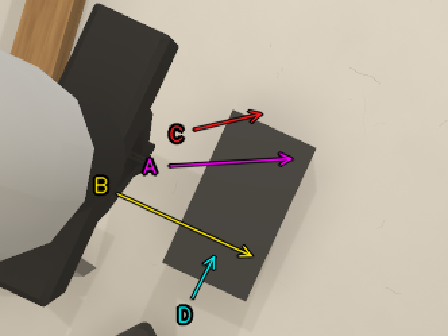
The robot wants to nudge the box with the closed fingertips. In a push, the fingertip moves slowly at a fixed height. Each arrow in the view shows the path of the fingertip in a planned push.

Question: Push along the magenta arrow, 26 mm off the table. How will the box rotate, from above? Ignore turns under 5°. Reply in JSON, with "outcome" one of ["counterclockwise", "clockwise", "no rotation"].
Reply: {"outcome": "clockwise"}
